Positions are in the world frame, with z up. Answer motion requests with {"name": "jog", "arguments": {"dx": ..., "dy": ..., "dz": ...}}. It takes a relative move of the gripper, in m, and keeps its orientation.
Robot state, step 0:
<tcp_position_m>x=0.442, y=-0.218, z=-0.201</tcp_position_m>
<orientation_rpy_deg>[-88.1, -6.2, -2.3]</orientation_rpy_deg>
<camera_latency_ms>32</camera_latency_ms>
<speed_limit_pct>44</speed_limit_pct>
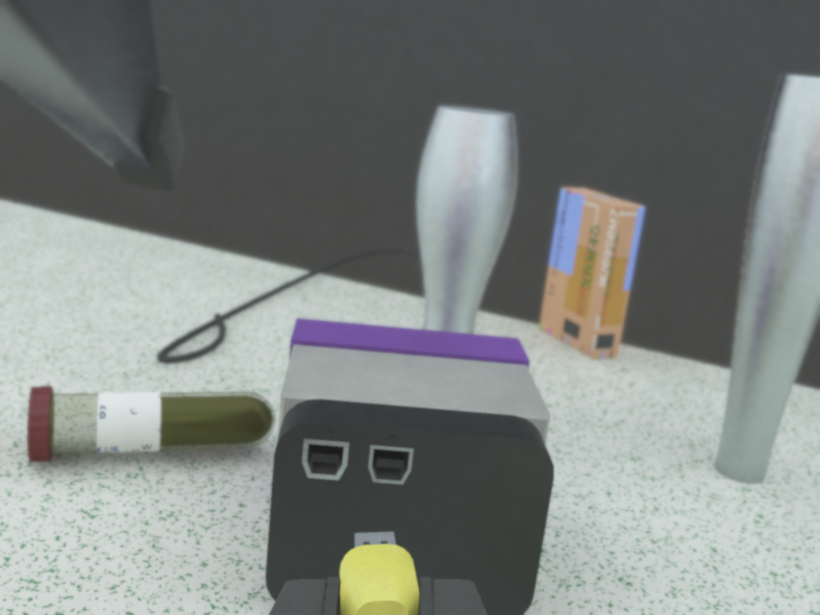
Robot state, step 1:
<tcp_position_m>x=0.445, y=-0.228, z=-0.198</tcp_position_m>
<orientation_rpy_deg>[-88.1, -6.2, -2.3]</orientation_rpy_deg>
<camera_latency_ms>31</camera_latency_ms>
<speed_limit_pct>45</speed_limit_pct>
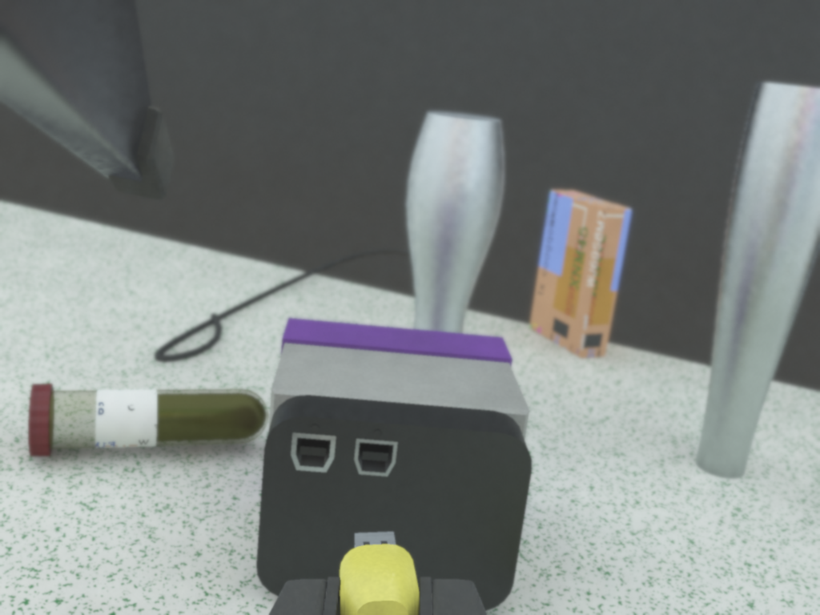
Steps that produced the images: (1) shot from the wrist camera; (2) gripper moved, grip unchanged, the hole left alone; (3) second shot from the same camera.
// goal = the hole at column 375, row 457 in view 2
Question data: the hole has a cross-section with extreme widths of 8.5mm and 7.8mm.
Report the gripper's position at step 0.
x=0.442, y=-0.218, z=-0.201

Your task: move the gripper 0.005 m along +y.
{"name": "jog", "arguments": {"dx": 0.000, "dy": 0.005, "dz": 0.000}}
